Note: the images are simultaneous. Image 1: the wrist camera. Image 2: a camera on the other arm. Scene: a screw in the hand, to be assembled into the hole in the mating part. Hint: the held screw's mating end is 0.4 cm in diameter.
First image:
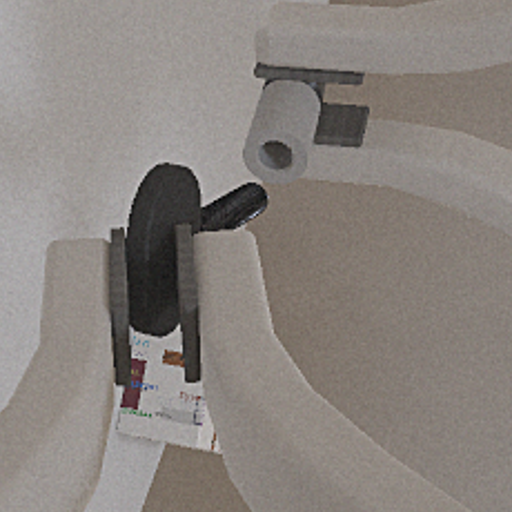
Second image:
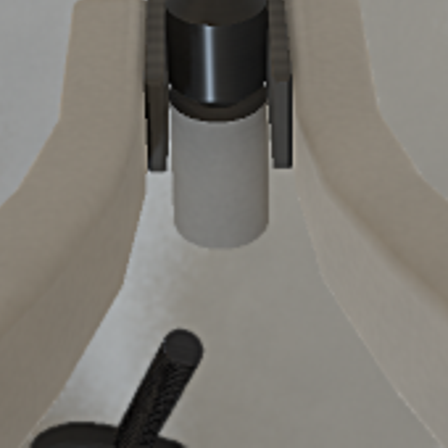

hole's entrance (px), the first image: (275, 157)
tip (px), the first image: (253, 198)
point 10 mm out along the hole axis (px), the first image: (262, 202)
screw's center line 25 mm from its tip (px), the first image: (155, 256)
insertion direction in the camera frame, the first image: [0.25, -0.49, 0.83]
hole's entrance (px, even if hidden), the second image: (221, 218)
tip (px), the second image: (184, 346)
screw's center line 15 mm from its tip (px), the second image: (137, 432)
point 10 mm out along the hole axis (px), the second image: (223, 308)
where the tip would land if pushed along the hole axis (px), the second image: (179, 217)
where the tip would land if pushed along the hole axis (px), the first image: (272, 132)
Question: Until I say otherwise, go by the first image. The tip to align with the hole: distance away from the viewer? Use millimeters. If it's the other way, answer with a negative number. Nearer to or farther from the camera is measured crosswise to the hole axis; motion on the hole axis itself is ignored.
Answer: 3.6
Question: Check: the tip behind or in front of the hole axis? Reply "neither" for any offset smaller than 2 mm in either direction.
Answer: in front
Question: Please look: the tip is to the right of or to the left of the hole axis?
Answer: left
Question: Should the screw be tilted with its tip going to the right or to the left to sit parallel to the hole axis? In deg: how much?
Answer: left, 18.1°
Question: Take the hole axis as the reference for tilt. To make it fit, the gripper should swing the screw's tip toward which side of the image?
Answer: Left
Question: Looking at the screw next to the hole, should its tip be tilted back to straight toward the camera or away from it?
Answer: Its tip should be tilted back toward the camera.
